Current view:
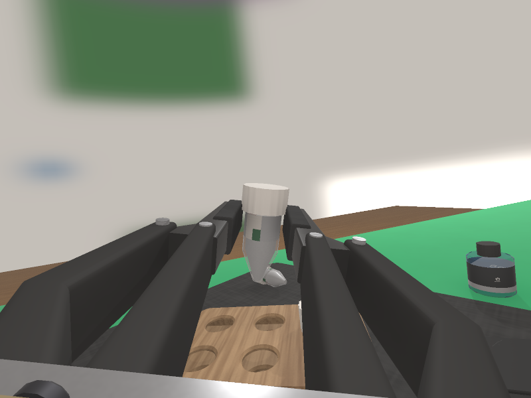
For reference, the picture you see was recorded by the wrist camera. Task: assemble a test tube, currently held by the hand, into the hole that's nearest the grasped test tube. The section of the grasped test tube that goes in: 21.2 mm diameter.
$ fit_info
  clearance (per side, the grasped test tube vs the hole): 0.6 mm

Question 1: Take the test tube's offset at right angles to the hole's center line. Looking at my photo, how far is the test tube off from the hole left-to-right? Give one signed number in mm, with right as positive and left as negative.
+4.4 mm
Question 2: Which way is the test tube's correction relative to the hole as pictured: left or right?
Left
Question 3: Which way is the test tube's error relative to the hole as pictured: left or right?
Right
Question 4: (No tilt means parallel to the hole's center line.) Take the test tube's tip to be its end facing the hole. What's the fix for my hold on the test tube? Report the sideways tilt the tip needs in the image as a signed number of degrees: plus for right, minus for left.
11.6°
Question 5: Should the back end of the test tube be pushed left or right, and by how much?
Left, 11.6°
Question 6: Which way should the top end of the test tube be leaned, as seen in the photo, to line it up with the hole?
Left
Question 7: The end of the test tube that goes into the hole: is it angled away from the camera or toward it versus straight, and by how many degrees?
Away from the camera, 8.3°
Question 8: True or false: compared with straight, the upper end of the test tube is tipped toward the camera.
True
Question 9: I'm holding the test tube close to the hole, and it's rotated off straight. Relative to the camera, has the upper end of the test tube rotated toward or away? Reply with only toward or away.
toward
